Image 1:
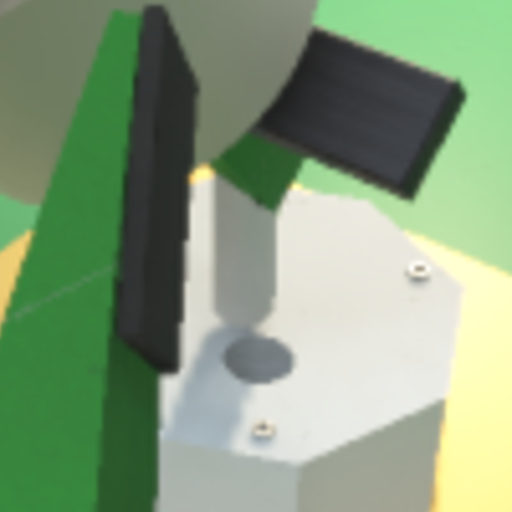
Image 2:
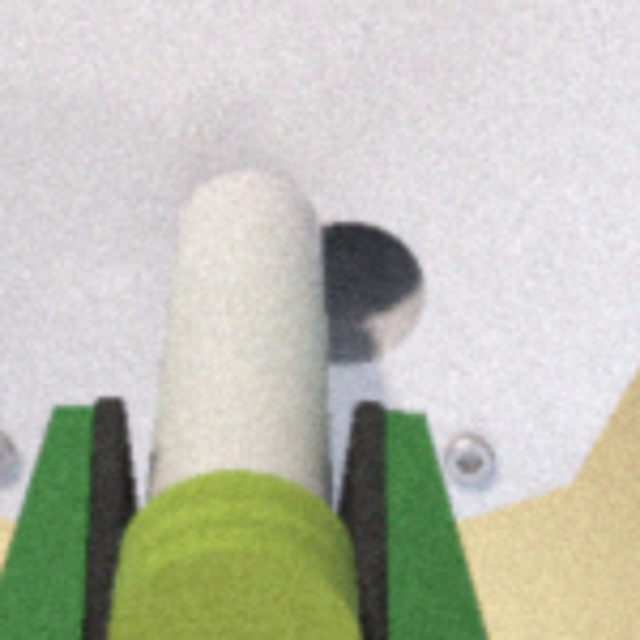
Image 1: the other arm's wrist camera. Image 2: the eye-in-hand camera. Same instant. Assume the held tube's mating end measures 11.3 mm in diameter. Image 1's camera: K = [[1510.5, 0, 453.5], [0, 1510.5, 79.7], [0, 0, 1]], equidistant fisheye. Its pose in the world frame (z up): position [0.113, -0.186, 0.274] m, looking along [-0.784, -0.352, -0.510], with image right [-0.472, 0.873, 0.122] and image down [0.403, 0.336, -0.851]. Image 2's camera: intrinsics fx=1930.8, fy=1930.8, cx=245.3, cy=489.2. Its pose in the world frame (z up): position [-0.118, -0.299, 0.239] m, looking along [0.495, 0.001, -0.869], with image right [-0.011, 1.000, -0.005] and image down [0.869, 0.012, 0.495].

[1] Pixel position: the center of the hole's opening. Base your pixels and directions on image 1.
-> (258, 359)

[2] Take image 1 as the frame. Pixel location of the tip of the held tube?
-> (243, 308)

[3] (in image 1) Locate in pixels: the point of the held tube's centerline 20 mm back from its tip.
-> (244, 220)

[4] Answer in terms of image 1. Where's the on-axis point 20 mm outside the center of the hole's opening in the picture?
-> (264, 270)

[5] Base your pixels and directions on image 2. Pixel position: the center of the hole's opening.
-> (346, 294)

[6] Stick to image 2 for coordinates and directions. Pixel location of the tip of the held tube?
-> (248, 235)

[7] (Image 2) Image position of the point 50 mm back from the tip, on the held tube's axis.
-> (235, 609)

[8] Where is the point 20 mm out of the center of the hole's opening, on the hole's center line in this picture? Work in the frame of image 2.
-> (358, 408)

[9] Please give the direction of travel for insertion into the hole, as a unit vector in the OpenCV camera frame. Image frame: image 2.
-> [0.01, -0.49, 0.87]

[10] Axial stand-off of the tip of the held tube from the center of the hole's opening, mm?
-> 3.4 mm

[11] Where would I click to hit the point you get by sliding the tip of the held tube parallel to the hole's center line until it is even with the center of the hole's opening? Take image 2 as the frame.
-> (248, 218)

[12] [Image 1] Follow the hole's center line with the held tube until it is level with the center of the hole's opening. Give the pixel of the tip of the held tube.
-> (242, 322)

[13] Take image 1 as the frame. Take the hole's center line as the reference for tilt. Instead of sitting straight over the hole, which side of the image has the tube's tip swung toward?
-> Right

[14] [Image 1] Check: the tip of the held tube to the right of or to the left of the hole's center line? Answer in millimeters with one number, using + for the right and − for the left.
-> -3.3

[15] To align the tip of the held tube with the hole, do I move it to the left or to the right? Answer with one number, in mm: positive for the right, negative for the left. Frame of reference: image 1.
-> 3.3

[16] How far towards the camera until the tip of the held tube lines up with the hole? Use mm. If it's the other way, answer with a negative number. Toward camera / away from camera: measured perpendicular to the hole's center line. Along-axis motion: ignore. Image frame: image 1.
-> 9.7

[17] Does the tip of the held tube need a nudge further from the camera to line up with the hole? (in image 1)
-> No

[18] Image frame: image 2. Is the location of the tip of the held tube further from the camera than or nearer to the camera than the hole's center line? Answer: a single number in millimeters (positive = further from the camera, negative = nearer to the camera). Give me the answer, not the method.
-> -7.0
